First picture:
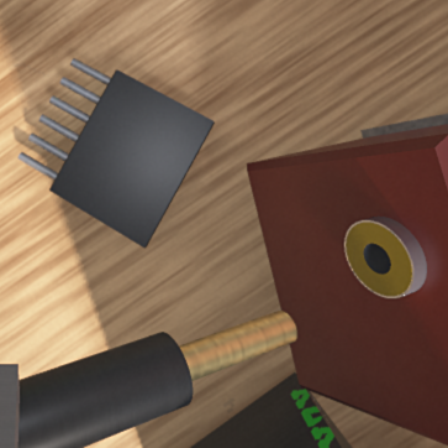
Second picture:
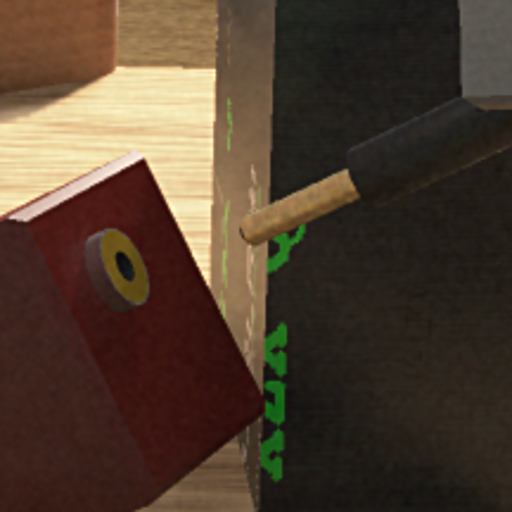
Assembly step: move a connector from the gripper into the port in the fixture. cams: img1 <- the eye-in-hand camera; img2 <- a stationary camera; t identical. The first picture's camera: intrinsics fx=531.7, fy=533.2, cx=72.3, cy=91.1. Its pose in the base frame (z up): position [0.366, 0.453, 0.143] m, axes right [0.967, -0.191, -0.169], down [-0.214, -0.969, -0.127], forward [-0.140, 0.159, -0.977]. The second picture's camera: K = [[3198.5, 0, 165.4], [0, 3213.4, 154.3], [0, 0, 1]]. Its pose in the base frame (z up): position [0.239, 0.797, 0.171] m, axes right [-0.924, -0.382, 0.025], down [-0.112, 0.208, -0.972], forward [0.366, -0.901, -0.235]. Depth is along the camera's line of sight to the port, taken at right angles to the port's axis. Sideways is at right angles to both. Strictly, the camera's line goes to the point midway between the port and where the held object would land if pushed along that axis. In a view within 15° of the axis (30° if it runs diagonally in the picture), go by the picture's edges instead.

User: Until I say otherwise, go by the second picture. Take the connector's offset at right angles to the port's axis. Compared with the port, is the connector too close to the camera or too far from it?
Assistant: Too far
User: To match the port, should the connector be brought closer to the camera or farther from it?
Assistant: Closer
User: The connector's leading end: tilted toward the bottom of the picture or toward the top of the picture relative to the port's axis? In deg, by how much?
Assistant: 0 deg
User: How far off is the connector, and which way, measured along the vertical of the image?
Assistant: 2.8 mm toward the bottom
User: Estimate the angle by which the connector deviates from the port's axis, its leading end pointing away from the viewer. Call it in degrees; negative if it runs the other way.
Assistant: 0
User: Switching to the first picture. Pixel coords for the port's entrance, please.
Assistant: (377, 258)
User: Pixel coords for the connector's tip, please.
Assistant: (288, 325)
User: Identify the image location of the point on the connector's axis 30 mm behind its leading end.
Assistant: (80, 402)
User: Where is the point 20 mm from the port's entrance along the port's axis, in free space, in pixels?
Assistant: (263, 296)
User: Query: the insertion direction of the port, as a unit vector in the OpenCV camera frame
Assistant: [0.92, -0.12, 0.37]
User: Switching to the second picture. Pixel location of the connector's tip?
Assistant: (245, 233)
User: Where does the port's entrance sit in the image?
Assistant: (124, 266)
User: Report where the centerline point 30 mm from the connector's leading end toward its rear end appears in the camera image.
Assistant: (445, 140)
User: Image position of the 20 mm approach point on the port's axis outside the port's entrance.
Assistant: (253, 205)
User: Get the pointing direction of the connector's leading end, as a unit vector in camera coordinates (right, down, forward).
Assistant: [-0.81, 0.39, 0.43]
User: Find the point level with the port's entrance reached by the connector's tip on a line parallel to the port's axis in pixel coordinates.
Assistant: (151, 277)
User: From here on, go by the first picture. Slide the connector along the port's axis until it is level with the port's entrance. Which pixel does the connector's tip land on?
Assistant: (369, 295)
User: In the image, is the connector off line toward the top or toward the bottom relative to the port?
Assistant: Toward the bottom
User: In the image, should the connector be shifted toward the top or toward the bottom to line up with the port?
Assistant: Toward the top
